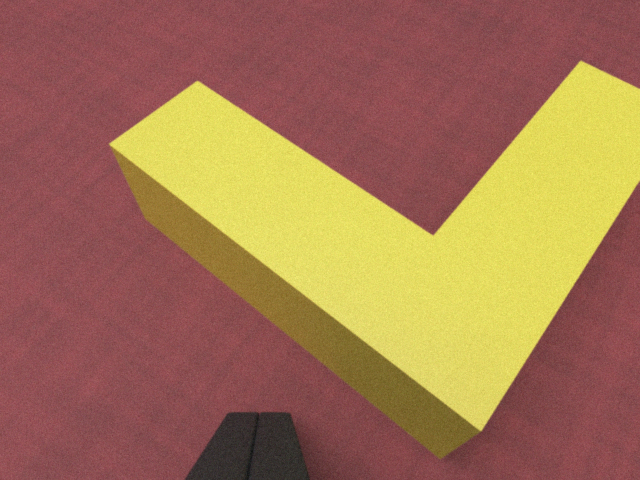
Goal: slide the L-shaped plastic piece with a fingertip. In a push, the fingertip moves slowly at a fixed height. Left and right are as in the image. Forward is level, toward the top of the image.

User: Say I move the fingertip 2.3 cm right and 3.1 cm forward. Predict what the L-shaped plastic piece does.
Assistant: It slides along with almost no turn.

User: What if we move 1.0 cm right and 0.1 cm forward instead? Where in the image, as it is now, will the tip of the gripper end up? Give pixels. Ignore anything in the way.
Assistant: (307, 421)

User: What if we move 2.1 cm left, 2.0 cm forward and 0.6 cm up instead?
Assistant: (168, 327)

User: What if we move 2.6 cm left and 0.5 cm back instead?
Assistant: (134, 448)

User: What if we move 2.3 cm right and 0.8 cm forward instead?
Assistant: (365, 387)
